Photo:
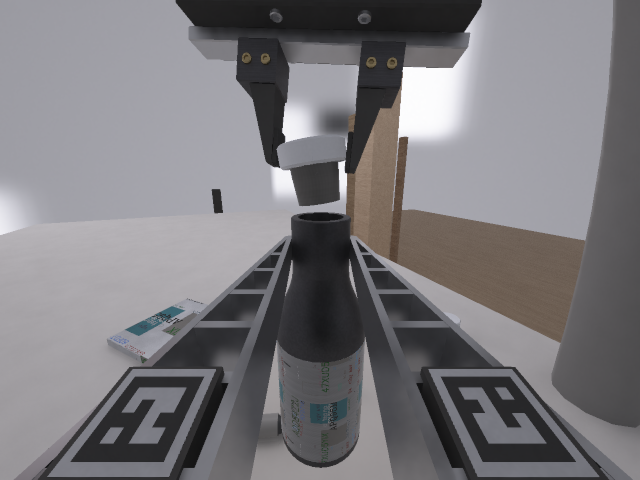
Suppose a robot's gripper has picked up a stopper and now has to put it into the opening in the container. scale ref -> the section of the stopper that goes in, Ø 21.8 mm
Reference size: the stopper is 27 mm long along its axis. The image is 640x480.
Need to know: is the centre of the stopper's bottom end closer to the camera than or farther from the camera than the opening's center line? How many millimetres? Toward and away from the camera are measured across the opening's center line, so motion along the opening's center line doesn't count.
Hard to tell from this view: probably between 4.0 mm closer and 8.0 mm farther. I'd look again from closer, or from another side.

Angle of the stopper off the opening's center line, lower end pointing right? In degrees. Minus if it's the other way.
9

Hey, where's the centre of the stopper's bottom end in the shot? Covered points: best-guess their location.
(319, 202)

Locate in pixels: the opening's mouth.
(320, 216)

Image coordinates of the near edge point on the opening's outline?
(320, 221)

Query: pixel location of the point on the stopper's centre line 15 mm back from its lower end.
(314, 169)

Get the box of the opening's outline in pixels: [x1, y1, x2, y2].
[298, 213, 343, 221]

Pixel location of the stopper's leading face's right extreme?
(339, 199)

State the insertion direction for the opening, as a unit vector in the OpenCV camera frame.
[0.00, 0.96, 0.27]

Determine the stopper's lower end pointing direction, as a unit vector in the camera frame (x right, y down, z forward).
[0.15, 0.96, 0.24]

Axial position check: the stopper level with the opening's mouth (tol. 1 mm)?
No

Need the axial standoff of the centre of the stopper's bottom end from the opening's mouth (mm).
7.1

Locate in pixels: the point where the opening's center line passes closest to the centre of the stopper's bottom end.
(320, 202)

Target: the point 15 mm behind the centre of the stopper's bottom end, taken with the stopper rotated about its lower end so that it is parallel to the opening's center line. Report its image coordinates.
(319, 169)

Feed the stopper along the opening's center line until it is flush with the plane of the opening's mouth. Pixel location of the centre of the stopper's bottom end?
(319, 217)
